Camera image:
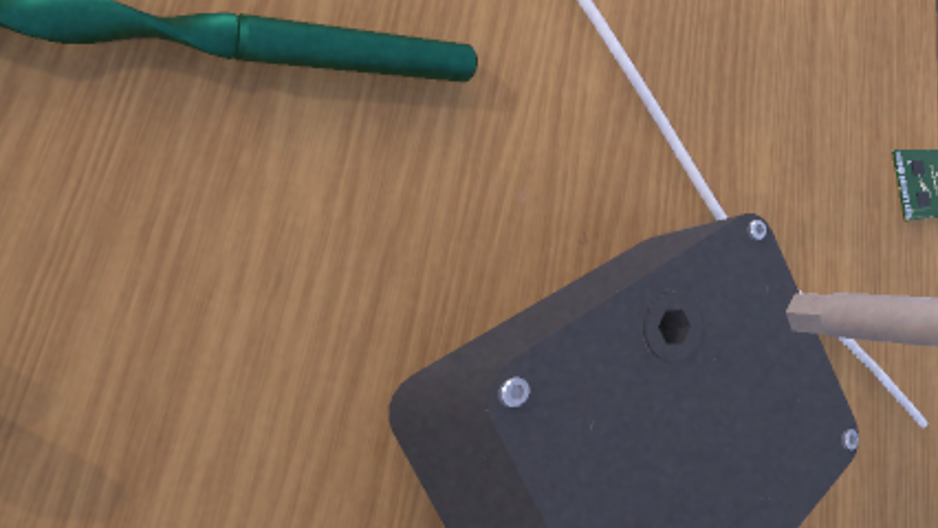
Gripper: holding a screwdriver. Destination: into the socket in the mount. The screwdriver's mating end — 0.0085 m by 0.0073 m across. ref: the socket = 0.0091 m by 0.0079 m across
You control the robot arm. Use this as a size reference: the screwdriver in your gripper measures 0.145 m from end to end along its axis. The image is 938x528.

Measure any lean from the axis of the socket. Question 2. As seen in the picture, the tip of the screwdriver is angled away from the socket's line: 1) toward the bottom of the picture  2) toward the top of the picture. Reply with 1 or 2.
2

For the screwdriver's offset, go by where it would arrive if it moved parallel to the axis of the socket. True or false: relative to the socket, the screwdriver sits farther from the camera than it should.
False

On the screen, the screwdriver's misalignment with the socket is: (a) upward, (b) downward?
(b) downward

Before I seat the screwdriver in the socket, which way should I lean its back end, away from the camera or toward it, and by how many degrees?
Away from the camera, by 2.4 degrees.
